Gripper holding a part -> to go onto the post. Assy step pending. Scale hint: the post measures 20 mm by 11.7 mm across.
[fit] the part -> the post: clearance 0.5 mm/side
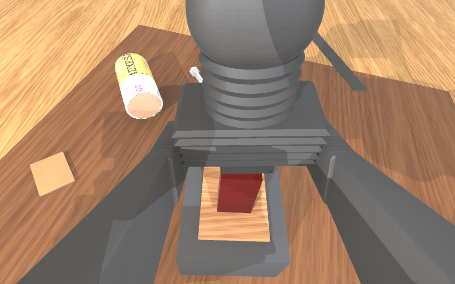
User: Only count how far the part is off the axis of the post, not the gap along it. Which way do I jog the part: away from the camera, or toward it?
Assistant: toward
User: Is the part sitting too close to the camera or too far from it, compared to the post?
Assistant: Too far
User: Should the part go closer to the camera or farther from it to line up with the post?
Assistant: Closer
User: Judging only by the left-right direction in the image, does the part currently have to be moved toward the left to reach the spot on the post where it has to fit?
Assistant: Yes
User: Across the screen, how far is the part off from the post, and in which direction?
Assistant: 1.2 mm to the right
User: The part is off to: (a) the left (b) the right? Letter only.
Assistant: b
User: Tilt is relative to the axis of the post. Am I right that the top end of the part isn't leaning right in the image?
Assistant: Yes
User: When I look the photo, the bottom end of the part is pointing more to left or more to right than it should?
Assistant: right
